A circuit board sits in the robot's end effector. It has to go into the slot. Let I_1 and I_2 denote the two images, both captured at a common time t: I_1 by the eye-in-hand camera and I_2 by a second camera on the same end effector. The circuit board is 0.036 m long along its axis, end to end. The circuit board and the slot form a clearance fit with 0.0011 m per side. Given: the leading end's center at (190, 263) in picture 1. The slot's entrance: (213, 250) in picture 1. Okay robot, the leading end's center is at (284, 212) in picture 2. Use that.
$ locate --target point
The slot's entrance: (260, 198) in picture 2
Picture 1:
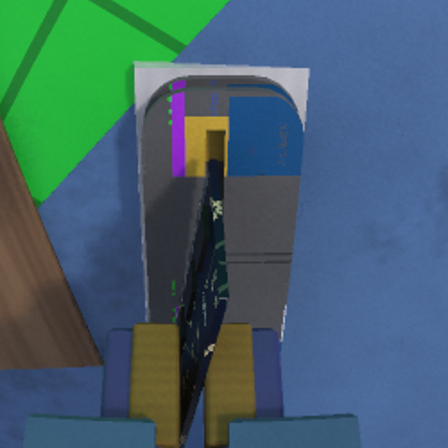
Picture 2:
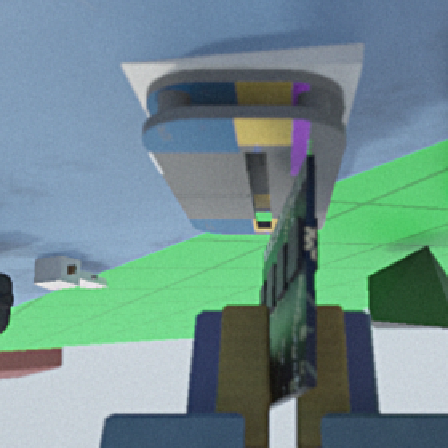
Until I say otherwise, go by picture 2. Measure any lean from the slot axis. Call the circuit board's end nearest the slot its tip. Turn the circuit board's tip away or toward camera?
toward
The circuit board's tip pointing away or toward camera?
away
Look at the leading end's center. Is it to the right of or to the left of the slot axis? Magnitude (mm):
right, 4.9 mm
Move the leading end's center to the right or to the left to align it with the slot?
left
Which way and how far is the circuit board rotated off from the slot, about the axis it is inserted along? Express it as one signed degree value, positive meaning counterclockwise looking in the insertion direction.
-9°
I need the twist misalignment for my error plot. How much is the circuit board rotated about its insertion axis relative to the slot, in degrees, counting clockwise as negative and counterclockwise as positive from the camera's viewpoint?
-9°
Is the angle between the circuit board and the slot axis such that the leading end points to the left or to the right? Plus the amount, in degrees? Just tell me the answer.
right, 1°
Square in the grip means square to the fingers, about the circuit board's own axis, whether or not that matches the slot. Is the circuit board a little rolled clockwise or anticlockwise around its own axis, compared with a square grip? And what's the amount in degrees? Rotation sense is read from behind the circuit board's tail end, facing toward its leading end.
clockwise, 9°
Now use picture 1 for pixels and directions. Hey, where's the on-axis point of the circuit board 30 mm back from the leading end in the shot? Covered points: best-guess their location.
(193, 377)
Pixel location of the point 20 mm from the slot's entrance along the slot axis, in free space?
(215, 312)
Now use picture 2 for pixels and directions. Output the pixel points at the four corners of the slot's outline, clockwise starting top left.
(243, 151), (266, 151), (272, 228), (257, 228)
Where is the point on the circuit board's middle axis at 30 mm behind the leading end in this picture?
(281, 369)
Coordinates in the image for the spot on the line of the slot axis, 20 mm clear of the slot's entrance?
(259, 298)
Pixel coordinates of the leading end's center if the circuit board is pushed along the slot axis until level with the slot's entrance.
(284, 196)
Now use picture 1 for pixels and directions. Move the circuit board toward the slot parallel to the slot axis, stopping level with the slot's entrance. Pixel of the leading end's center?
(190, 254)
